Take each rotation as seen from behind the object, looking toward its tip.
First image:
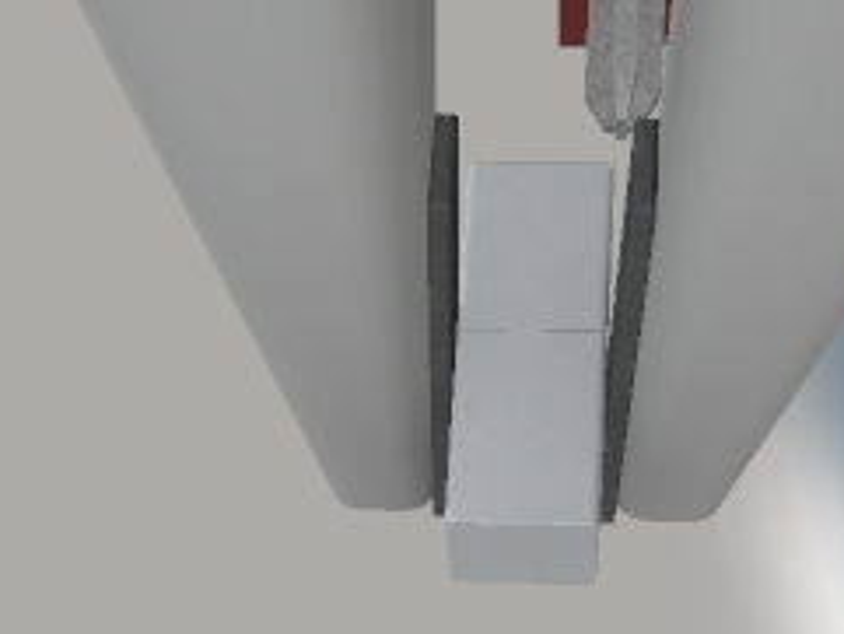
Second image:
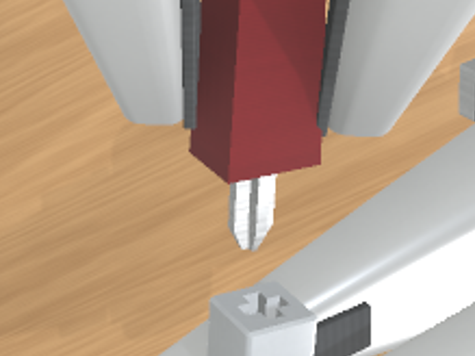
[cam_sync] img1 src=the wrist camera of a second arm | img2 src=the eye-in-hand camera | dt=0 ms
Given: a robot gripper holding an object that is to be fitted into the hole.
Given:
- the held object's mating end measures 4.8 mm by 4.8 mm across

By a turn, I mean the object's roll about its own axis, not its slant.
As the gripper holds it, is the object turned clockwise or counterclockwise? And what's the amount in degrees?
31.4° counterclockwise

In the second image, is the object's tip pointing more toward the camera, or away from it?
away

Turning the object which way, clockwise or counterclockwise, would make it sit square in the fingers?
clockwise
